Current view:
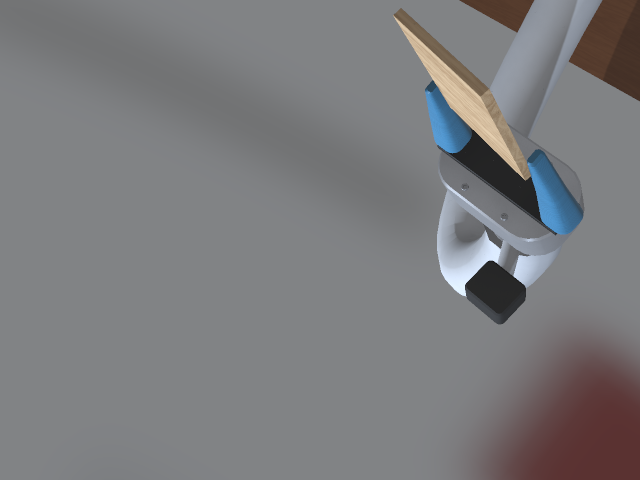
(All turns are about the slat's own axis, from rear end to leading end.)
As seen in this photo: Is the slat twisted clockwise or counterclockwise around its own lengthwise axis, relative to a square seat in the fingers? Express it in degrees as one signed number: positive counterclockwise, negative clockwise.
-9
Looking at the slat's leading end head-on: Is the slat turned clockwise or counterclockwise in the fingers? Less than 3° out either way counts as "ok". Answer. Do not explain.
Clockwise
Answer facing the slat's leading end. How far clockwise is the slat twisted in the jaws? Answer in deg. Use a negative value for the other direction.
9
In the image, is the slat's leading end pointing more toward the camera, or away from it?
Toward
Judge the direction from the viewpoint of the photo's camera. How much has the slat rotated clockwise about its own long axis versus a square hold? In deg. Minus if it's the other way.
9
